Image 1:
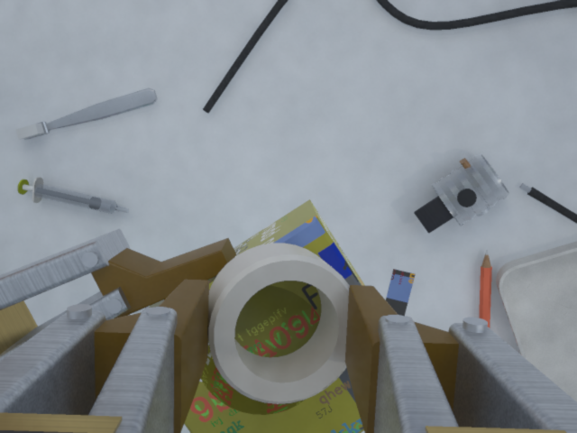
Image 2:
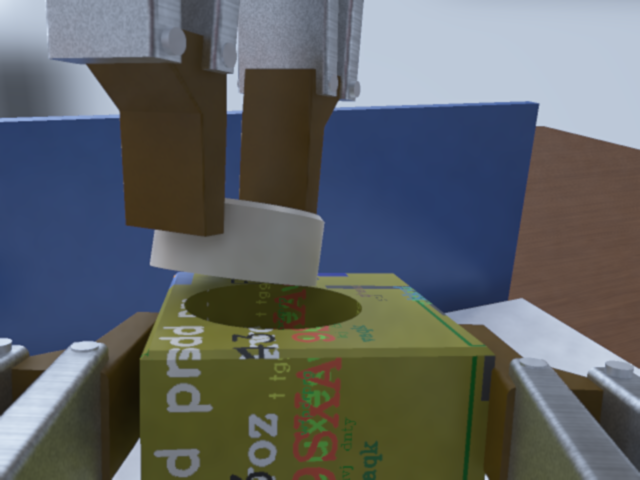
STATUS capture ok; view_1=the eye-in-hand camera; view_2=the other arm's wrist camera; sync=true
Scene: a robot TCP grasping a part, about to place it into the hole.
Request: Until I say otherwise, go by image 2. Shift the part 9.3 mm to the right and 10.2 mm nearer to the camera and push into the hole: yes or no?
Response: No. Tilt the part's tail end 6 degrees to the left and 10 degrees nearer to the camera, pivoting on its leading end. Then make that move, and slide it straight in.
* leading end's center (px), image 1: (275, 311)
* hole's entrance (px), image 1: (261, 351)
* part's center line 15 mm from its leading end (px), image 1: (286, 330)
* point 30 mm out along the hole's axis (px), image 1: (256, 399)
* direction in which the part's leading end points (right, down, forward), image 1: [-0.21, -0.14, 0.97]
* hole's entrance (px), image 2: (274, 303)
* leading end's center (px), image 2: (234, 275)
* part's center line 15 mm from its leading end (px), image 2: (242, 213)
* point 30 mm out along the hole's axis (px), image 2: (278, 169)
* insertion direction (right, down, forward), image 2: [-0.04, 0.99, 0.15]
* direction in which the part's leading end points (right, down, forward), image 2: [-0.13, 0.99, -0.04]
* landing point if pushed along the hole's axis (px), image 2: (234, 292)
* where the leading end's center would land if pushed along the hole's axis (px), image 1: (275, 307)
